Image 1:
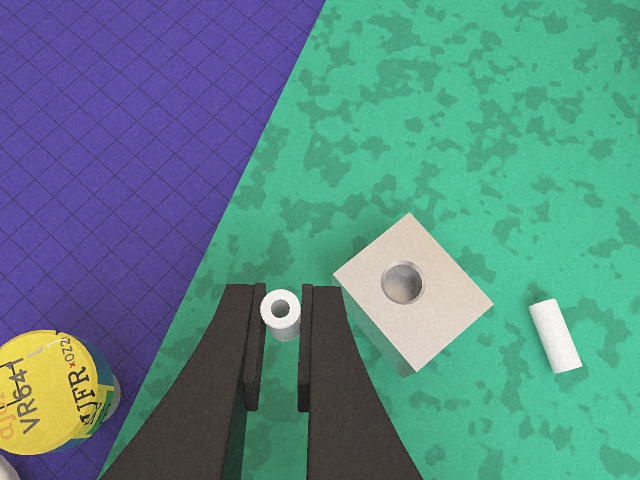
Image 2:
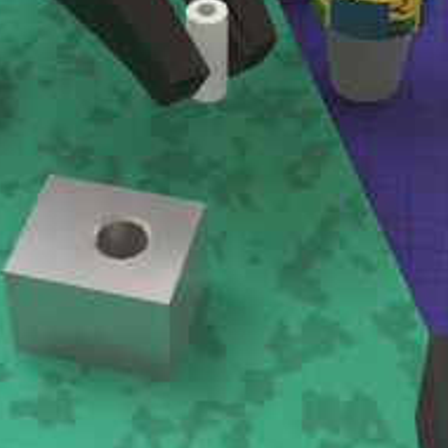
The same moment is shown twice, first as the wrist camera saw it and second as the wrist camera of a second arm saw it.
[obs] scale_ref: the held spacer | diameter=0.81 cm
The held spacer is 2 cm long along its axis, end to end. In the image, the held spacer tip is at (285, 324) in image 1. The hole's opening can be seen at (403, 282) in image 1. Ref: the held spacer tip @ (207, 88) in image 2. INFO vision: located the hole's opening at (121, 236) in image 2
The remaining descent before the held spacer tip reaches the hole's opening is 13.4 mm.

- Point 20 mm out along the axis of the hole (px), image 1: (415, 262)
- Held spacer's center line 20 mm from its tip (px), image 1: (280, 308)
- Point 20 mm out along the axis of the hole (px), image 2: (117, 163)
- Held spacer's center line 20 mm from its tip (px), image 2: (207, 11)
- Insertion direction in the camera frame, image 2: [0.01, 0.70, 0.72]
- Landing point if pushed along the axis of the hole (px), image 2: (207, 137)
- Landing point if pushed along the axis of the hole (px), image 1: (288, 332)
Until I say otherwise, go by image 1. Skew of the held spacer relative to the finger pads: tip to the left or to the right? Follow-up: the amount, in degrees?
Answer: 0°
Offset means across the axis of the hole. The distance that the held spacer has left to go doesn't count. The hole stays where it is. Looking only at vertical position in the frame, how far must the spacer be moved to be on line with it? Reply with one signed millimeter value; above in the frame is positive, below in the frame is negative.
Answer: +13.3 mm
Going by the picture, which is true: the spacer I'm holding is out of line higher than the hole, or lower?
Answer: lower
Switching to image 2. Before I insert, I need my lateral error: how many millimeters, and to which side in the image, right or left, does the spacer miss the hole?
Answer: 17.9 mm, right
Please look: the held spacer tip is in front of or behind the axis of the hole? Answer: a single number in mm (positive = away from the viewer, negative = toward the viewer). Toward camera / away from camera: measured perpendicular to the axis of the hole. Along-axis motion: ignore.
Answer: +27.9
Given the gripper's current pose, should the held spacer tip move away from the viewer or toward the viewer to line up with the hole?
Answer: Toward
